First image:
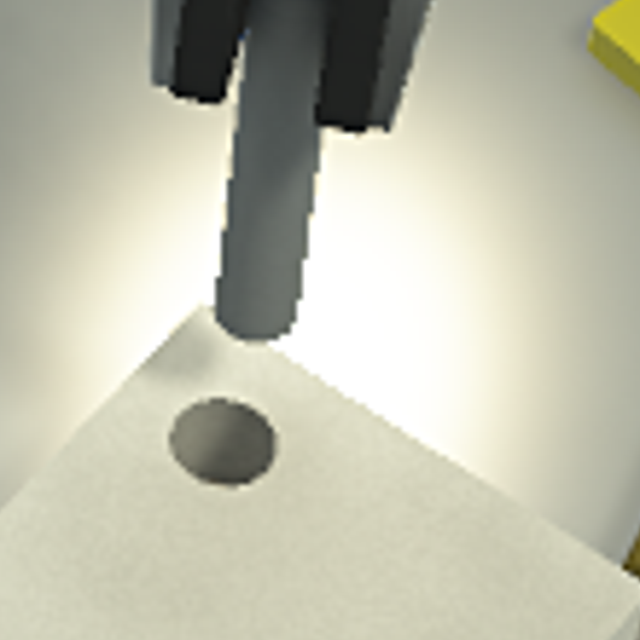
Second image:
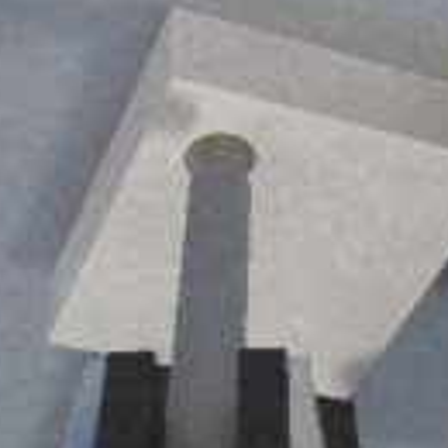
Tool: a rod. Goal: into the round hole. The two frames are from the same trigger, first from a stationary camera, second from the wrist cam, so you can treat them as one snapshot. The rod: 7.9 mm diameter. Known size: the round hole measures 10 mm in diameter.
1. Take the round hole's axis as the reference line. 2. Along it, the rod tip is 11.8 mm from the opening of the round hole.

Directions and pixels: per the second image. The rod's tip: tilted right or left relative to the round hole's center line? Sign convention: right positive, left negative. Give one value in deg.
3.9
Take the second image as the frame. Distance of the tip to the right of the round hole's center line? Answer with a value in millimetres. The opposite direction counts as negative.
-0.1
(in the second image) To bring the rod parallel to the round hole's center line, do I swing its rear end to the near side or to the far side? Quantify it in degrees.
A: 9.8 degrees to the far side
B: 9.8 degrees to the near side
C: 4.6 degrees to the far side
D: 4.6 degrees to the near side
C
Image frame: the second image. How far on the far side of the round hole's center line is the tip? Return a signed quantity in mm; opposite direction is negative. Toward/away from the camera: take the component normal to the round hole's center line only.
-6.7
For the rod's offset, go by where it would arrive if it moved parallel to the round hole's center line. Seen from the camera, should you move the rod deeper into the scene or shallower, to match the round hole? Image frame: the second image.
Deeper
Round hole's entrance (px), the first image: (223, 442)
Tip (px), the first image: (256, 311)
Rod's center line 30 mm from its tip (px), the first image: (285, 83)
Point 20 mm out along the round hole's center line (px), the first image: (252, 314)
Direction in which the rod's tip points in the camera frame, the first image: [0.01, 0.59, 0.81]
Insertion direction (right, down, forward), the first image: [-0.04, 0.51, 0.86]
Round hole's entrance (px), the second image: (219, 159)
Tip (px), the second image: (220, 188)
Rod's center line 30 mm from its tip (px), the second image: (206, 385)
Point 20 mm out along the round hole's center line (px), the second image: (223, 276)
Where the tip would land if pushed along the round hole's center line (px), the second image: (217, 123)
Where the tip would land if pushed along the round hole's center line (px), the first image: (239, 386)
